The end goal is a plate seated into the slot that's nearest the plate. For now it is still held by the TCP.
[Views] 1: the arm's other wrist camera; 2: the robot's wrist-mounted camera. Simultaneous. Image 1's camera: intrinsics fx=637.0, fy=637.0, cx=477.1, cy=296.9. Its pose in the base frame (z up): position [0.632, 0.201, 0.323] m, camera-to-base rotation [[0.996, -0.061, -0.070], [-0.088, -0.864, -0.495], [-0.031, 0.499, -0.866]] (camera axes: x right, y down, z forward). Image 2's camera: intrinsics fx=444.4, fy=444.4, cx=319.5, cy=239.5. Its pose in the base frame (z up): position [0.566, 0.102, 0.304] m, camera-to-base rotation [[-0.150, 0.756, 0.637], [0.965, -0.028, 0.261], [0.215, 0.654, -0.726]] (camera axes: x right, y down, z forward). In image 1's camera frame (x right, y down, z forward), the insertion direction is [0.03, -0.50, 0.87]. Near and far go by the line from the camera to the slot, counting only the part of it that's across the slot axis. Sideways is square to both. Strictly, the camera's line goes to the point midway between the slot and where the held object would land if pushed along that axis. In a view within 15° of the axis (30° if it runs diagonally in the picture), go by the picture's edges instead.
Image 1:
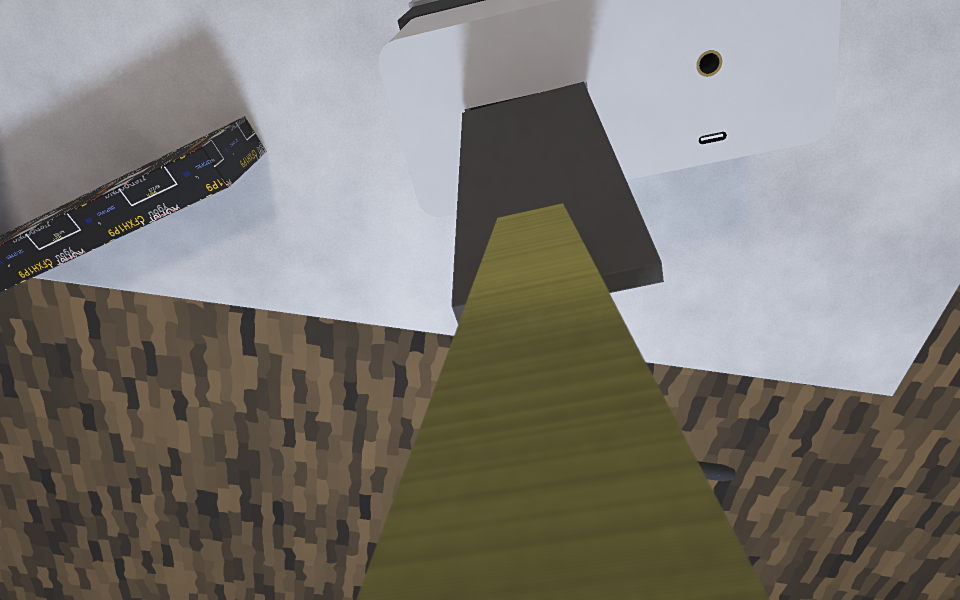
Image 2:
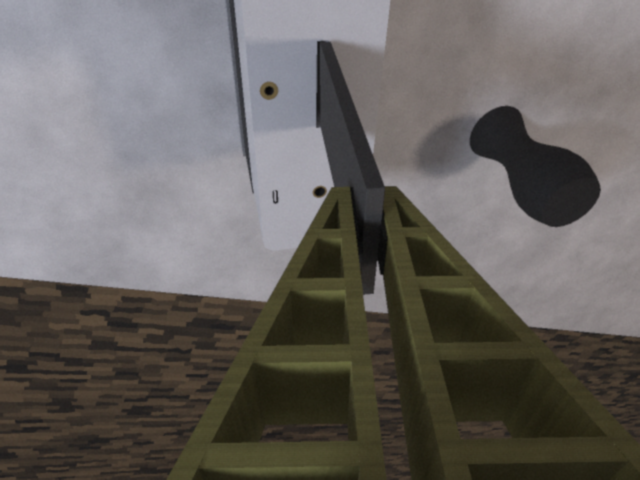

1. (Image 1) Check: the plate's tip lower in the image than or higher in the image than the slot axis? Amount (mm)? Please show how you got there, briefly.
Tip at (523, 104), slot at (526, 103)
Gap along the axis ≈ 2.8 mm
Pushed straight in, it lands at (523, 101)
Its miss has a component of 2.0 px up in the image
Scale that way ≈ 3.34 px/mm
Offset = 2.0 / 3.34 = 0.6 mm
Answer: higher, 0.6 mm
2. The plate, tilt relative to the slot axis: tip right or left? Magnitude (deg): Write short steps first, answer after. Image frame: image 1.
Tip at (523, 104)
50 mm back along its center line: (535, 175)
If it were straight, that would be at (530, 154)
The difference has a component of 6.4 px right
At about 4.26 px/mm, that's 6.4 / 4.26 = 1.5 mm
Its back end leans asin(1.5 / 50) = 2° that way, so its tip points left
Answer: left, 2 degrees
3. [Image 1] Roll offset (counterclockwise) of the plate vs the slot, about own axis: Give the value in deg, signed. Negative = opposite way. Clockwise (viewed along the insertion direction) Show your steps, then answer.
Across its tip, its midline runs from (464, 119) to (584, 88)
Matched to the slot, that would run from (463, 117) to (585, 90)
So it's rolled about 2° counterclockwise
Answer: 2
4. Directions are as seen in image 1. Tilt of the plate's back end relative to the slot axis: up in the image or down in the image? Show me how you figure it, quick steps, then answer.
Tip at (523, 104)
50 mm back along its center line: (535, 175)
If it were straight, that would be at (530, 154)
The difference has a component of 21.3 px down in the image
At about 4.12 px/mm, that's 21.3 / 4.12 = 5.2 mm
Its back end leans asin(5.2 / 50) = 6° that way, so its tip points up in the image
Answer: down
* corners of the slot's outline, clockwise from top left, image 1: (464, 109), (586, 81), (589, 98), (468, 125)
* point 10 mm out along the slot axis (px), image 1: (527, 112)
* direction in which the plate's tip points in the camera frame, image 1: [0.00, -0.59, 0.81]
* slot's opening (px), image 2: (322, 86)
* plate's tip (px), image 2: (325, 87)
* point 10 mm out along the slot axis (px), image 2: (327, 96)
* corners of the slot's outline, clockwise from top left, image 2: (316, 40), (329, 40), (326, 127), (315, 128)
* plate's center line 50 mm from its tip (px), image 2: (342, 149)
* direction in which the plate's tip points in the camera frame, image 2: [-0.11, -0.67, 0.74]
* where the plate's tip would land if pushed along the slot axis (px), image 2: (323, 85)
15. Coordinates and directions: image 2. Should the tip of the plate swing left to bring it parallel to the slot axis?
yes
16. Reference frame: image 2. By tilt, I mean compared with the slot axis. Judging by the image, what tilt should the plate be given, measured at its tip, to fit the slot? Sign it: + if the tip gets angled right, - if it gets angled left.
-6°
